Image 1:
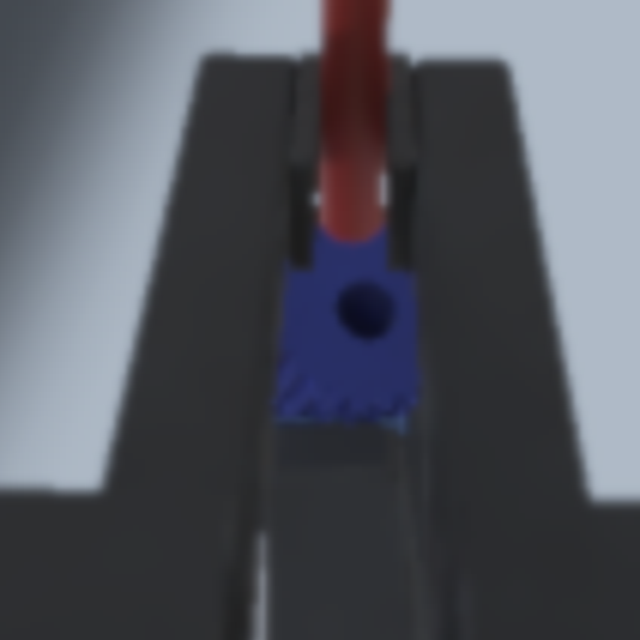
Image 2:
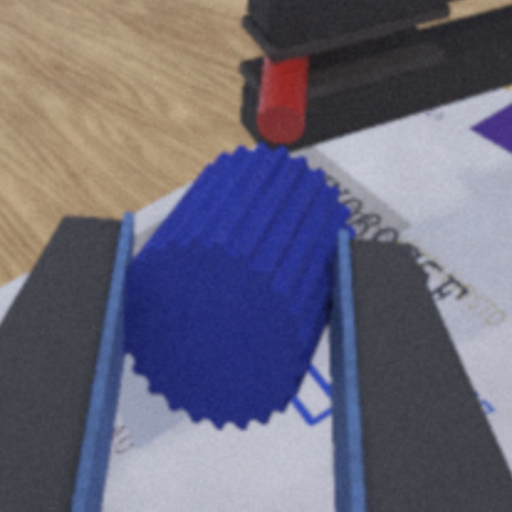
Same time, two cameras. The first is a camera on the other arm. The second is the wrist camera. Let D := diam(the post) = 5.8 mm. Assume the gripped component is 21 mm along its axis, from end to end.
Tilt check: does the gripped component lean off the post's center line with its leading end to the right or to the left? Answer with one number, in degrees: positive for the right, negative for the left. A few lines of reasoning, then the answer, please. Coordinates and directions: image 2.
Leading end at (271, 225)
20 mm back along its center line: (208, 331)
If it were straight, that would be at (256, 383)
The difference has a component of 52.6 px to the left
At about 10.65 px/mm, that's 52.6 / 10.65 = 4.9 mm
Its back end leans asin(4.9 / 20) = 14° that way, so its leading end points to the right
Answer: 14
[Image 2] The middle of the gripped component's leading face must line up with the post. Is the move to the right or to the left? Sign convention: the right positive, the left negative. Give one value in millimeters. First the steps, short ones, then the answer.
Leading end at (271, 225), post at (280, 124)
Gap along the axis ≈ 15.1 mm
Pushed straight on, it lands at (279, 135)
Its miss has a component of 0.0 px to the right
Scale that way ≈ 8.1 px/mm
Offset = 0.0 / 8.1 = 0.0 mm
Answer: 0.0
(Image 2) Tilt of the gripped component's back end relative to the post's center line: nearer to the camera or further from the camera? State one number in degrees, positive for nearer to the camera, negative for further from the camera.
13
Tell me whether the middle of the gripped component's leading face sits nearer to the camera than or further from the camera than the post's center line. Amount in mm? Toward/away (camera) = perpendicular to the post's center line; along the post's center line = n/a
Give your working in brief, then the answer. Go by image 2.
Image 2: leading end at (271, 225), post at (280, 124)
Image 1: leading end at (366, 310), post at (351, 217)
Let g be the gap along the axis, d the offset away from image 2's camera, and s the offset to the right in image 2
s ≈ 0.0 mm
In image 2 it looks 10.9 mm out along the axis: 0.64 g + 0.77 d = 10.9
In image 1 it looks 1.6 mm across the axis (right is positive): 1.0 d + 0.01 s = 1.6
Solving: g = 15.1 mm, d = 1.6 mm
Answer: further, 1.6 mm
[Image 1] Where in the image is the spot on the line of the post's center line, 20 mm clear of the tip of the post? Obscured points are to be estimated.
(349, 337)
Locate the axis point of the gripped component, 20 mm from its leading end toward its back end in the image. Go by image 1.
(320, 371)
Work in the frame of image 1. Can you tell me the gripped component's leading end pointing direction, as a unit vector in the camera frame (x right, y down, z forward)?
[0.24, -0.39, -0.89]
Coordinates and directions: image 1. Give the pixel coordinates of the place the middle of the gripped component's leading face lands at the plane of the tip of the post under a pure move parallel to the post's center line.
(369, 217)
